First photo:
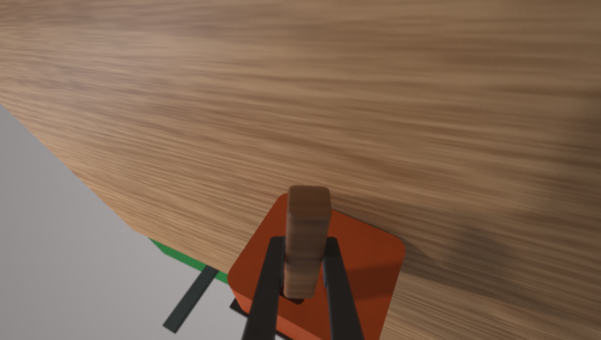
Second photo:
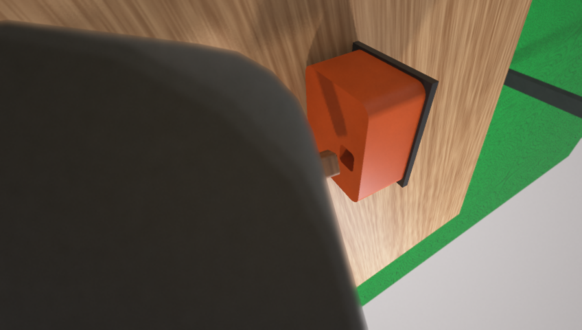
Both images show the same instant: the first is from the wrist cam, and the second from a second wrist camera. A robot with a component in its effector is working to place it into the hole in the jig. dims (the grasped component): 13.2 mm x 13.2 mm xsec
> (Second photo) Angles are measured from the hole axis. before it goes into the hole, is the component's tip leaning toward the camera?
yes
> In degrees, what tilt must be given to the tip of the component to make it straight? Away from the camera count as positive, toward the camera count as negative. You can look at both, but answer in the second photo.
+4°
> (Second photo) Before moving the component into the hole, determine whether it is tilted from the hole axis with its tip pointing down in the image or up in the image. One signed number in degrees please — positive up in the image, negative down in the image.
-5
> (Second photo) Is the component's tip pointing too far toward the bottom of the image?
Yes
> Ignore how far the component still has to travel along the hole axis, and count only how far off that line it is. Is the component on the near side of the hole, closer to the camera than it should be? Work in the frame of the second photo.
Yes
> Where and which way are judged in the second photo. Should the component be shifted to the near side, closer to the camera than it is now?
No
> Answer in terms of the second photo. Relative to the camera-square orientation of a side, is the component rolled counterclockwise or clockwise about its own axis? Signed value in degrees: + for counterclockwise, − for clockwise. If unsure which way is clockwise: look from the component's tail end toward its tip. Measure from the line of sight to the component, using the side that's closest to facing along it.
-21
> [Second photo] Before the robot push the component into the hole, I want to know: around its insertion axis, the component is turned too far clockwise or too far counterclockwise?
Too far counterclockwise
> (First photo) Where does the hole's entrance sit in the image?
(294, 285)
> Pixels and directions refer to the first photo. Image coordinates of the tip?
(299, 283)
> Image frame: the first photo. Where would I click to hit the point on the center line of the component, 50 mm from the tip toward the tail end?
(307, 214)
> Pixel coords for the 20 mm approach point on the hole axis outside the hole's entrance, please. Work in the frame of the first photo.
(293, 269)
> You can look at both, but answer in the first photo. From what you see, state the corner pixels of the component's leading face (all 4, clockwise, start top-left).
(286, 270), (312, 271), (313, 297), (285, 297)
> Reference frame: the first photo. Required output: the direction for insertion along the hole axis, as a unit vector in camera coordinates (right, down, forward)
[-0.01, 0.63, 0.78]
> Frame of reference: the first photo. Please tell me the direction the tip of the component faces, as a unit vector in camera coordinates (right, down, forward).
[-0.06, 0.70, 0.71]
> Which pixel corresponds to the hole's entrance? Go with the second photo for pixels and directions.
(346, 158)
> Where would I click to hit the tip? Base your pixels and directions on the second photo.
(334, 161)
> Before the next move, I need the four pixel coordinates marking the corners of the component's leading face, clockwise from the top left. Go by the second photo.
(327, 149), (336, 153), (340, 173), (331, 168)
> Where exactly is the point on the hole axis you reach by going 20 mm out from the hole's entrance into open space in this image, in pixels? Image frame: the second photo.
(318, 170)
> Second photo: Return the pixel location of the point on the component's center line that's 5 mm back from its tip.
(326, 164)
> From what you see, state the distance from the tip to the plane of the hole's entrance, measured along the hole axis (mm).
10 mm
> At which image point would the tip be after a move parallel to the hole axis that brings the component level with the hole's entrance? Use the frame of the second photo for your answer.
(348, 155)
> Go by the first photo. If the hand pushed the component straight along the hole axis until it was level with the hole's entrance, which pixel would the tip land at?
(299, 291)
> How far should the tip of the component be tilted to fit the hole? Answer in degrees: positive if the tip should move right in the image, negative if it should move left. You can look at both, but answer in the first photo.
+3°
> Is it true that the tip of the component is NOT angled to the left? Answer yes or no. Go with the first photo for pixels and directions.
no
